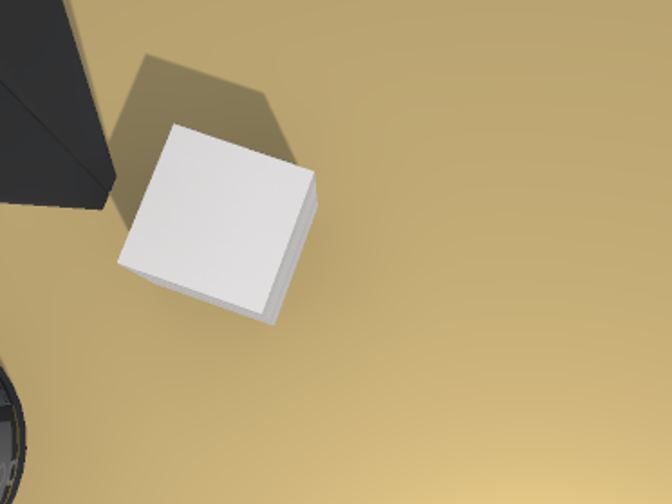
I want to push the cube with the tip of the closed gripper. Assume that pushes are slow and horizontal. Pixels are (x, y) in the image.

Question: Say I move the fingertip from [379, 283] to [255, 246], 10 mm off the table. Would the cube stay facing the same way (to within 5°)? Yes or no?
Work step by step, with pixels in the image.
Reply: In the image, it goes mostly left.
The center of mass is at [227, 231]. Projected to the push's height, it's at [231, 237].
The push's line passes through the center of mass.
Pushing left, through the center of mass, slides it with almost no turn.
Answer: Yes
